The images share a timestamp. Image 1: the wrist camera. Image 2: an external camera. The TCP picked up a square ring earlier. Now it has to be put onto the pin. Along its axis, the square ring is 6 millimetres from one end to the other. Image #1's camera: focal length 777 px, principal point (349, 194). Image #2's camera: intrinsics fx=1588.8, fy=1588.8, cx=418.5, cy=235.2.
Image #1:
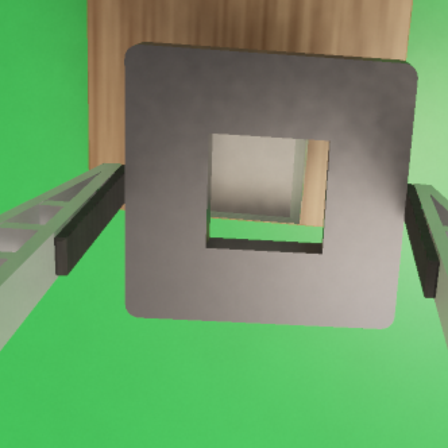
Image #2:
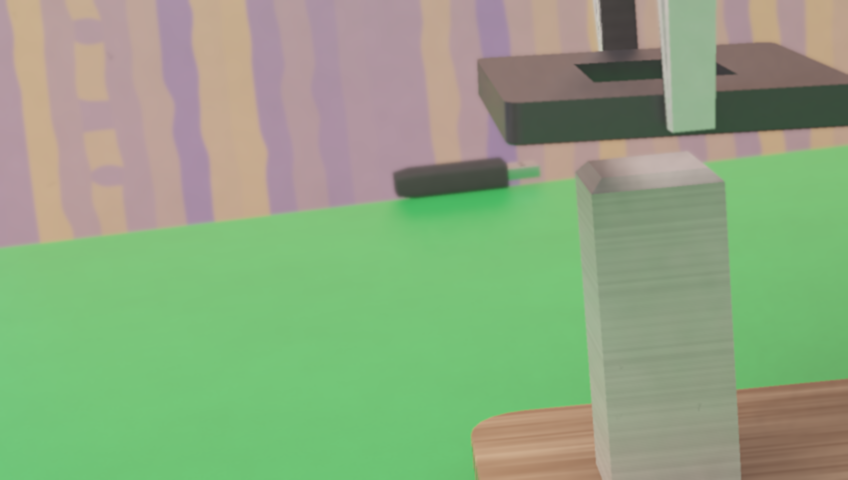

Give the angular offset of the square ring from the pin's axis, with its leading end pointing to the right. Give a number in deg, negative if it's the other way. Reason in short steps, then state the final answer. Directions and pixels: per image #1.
Leading end at (268, 186)
10 mm back along its center line: (265, 201)
If it were straight, that would be at (264, 203)
The difference has a component of 1.0 px to the right
At about 5.79 px/mm, that's 1.0 / 5.79 = 0.2 mm
Its rear end leans asin(0.2 / 10) = 1° that way, so its leading end points to the left
Final answer: -1
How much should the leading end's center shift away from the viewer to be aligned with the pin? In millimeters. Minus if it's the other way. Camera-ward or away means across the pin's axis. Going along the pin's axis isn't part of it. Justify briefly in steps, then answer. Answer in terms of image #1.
Image #1: leading end at (268, 186), pin at (251, 175)
Image #2: leading end at (653, 108), pin at (646, 164)
Let g be the gap along the axis, d the offset away from image #1's camera, and s the offset to the right in image #1
s ≈ 3.7 mm
In image #1 it looks 0.9 mm out along the axis: 0.3 g + 0.95 d - 0.04 s = 0.9
In image #2 it looks 8.4 mm out along the axis: 0.98 g + 0.01 d - 0.18 s = 8.4
Solving: g = 9.3 mm, d = -1.8 mm
Final answer: 1.8
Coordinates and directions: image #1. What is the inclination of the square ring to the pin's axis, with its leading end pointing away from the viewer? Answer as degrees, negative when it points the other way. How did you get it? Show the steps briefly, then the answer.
If it were straight, the square ring would be seen about 18° from end-on
It's seen about 16° from end-on
Its rear end leans 18 - 16 = 2° toward the viewer, so its leading end points away from the viewer
Final answer: 2
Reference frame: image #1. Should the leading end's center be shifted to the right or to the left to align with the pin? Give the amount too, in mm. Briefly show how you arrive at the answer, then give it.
Leading end at (268, 186), pin at (251, 175)
Gap along the axis ≈ 9.2 mm
Pushed straight on, it lands at (272, 172)
Its miss has a component of 19.1 px to the right
Scale that way ≈ 5.1 px/mm
Offset = 19.1 / 5.1 = 3.7 mm
Final answer: Left, 3.7 mm
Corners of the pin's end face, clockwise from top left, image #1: (211, 131), (295, 138), (289, 217), (208, 210)
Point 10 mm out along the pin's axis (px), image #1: (246, 190)
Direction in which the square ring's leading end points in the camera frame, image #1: [-0.05, -0.27, 0.96]
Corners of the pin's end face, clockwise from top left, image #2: (587, 160), (687, 150), (708, 167), (601, 177)
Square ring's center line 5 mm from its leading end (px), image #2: (652, 76)
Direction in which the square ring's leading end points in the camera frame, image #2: [0.05, 0.97, 0.23]
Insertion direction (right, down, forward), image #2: [0.09, 0.97, 0.21]
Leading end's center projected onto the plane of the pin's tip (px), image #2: (656, 167)
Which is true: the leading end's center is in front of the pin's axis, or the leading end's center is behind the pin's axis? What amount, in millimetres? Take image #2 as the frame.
In front, 3.8 mm
